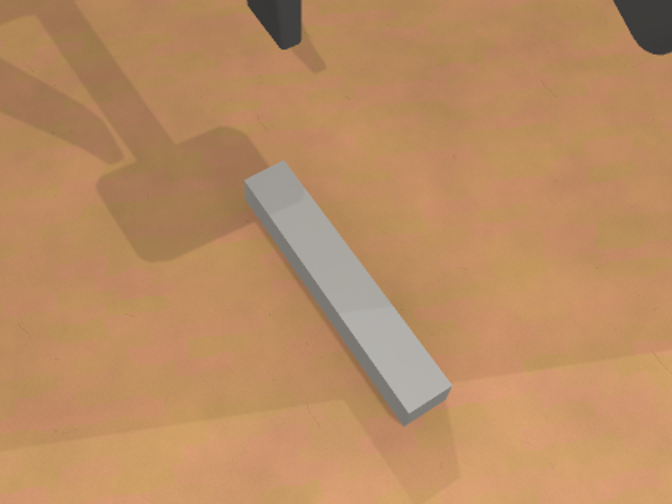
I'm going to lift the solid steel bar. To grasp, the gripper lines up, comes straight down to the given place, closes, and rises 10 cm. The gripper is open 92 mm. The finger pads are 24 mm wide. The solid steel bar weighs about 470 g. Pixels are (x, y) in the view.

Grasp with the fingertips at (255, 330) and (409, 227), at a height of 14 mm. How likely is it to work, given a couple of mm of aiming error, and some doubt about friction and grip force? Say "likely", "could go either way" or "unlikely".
likely
